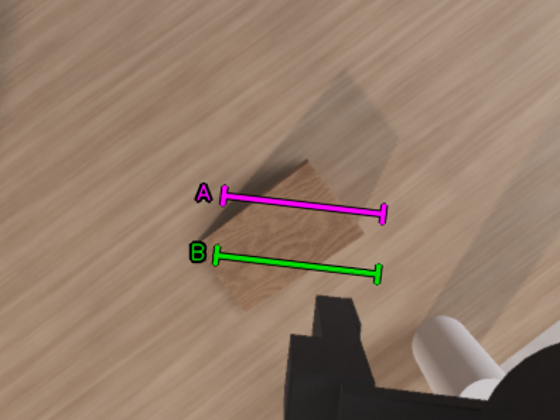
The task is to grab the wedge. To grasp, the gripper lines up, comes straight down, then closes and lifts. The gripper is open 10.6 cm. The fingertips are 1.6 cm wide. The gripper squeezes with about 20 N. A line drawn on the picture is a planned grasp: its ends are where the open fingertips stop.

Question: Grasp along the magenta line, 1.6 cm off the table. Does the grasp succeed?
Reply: No
